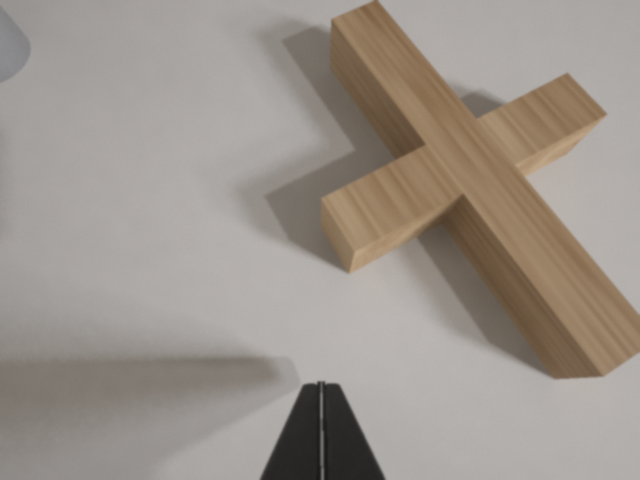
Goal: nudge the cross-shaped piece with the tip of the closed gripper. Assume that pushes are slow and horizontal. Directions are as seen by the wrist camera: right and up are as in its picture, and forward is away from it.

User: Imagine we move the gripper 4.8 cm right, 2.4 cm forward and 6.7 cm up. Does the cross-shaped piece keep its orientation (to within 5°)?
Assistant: Yes.

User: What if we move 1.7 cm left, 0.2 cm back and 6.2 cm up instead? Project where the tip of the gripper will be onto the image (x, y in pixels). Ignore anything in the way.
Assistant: [251, 145]

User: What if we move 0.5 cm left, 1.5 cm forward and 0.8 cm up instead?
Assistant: [305, 347]

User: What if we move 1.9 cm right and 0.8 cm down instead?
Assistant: [395, 424]

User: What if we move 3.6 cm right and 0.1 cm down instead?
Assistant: [464, 395]
